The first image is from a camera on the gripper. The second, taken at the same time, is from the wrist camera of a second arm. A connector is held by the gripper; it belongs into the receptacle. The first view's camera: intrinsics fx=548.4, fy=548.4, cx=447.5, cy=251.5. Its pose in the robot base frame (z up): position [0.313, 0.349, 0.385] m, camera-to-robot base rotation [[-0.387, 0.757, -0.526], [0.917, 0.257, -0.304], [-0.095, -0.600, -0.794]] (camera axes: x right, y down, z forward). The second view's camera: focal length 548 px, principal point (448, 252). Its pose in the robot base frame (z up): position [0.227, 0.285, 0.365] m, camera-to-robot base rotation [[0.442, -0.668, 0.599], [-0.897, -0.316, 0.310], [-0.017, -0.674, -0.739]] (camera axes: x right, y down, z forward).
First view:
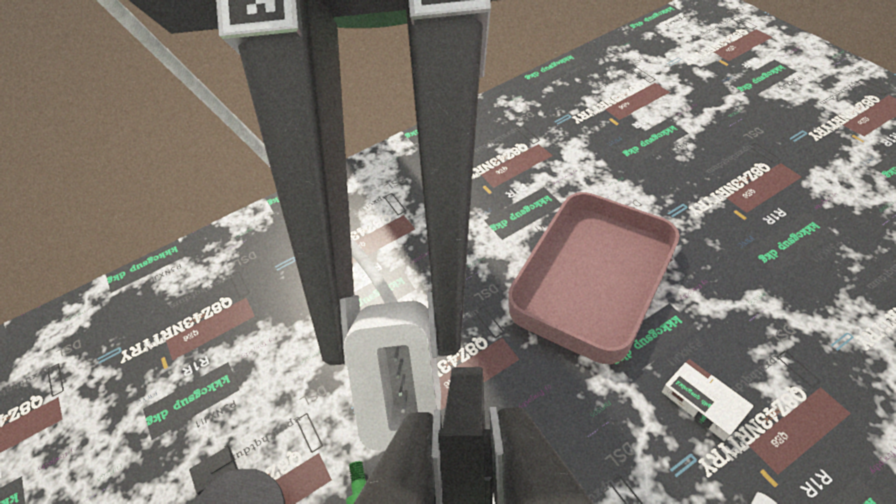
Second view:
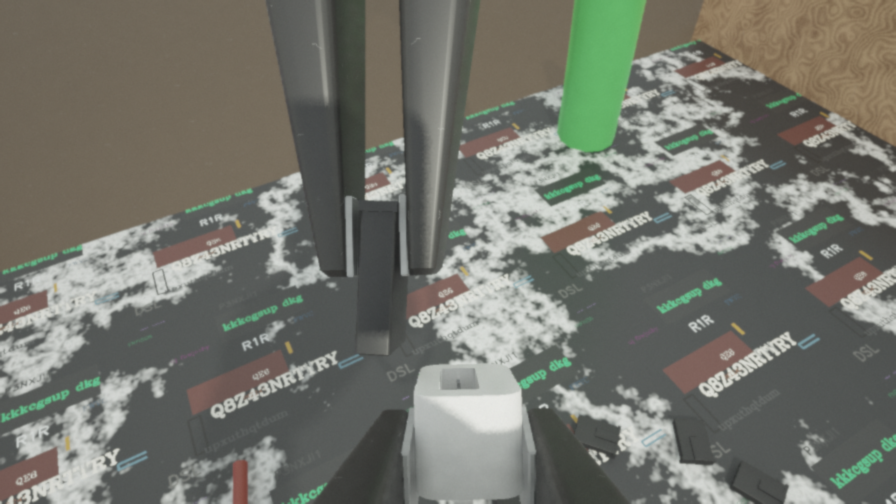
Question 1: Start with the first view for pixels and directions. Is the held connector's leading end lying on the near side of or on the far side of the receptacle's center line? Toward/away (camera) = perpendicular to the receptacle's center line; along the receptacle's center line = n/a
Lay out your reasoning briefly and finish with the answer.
The first view: leading end at (469, 409), receptacle at (398, 388)
The second view: leading end at (382, 347), receptacle at (458, 377)
Let g be the gap along the axis, d the offset away from the first view's camera, and s the offset to the right in the first view
s ≈ 15.8 mm
In the first view it looks 1.3 mm out along the axis: 0.44 g + 0.89 d - 0.13 s = 1.3
In the second view it looks 6.3 mm out along the axis: 0.98 g + 0.2 d + 0.04 s = 6.3
Solving: g = 5.6 mm, d = 1.0 mm
Final answer: Far side
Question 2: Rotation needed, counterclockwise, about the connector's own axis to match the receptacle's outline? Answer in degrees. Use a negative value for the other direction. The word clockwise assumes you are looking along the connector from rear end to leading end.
+4
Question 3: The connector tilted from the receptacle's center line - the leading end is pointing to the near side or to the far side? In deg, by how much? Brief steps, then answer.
If it were straight, the connector would be seen about 28° from end-on
It's seen about 28° from end-on
Its rear end leans 28 - 28 = 0°
Final answer: 0°
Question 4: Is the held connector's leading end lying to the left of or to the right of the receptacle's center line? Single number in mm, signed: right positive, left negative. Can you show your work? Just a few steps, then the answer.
Leading end at (469, 409), receptacle at (398, 388)
Gap along the axis ≈ 5.6 mm
Pushed straight in, it lands at (468, 397)
Its miss has a component of 70.1 px right
Scale that way ≈ 4.45 px/mm
Offset = 70.1 / 4.45 = 15.8 mm
Final answer: +15.8
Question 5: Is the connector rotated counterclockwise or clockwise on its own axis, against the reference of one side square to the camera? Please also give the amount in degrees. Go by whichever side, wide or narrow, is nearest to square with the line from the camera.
Counterclockwise, 6°
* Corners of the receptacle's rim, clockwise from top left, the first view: (376, 348), (408, 344), (420, 428), (389, 431)
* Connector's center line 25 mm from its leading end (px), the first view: (464, 480)
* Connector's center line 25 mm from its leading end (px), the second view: (387, 224)
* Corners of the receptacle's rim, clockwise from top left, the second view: (441, 368), (474, 367), (479, 389), (438, 390)
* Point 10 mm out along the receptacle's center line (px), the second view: (457, 326)
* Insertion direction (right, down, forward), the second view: [0.02, 1.00, -0.02]
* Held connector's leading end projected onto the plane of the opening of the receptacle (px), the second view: (382, 375)
